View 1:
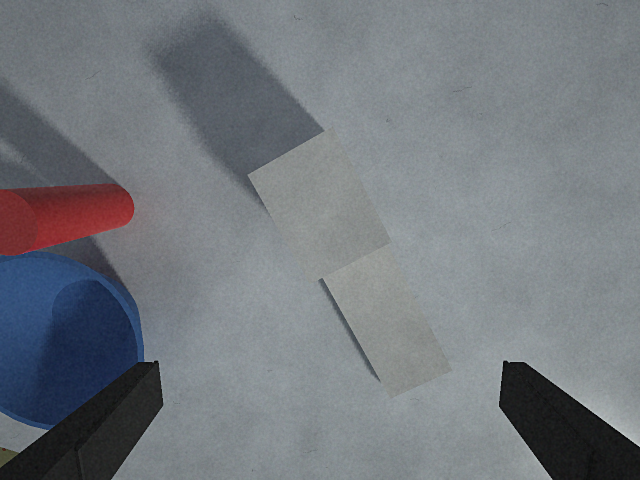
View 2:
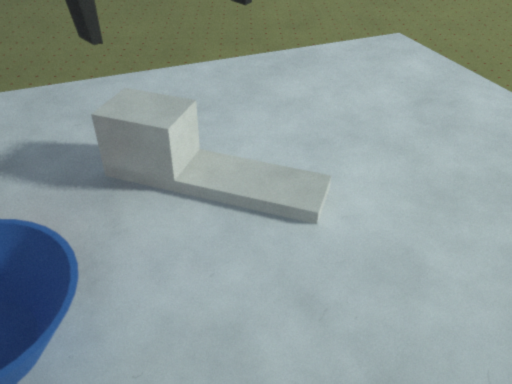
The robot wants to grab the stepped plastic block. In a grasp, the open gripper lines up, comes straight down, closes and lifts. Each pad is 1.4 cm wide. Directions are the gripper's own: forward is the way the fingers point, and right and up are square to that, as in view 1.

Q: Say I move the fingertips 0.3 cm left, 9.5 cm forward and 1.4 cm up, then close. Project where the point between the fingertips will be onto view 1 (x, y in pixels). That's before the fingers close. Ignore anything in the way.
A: [321, 252]

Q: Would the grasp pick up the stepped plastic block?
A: No.
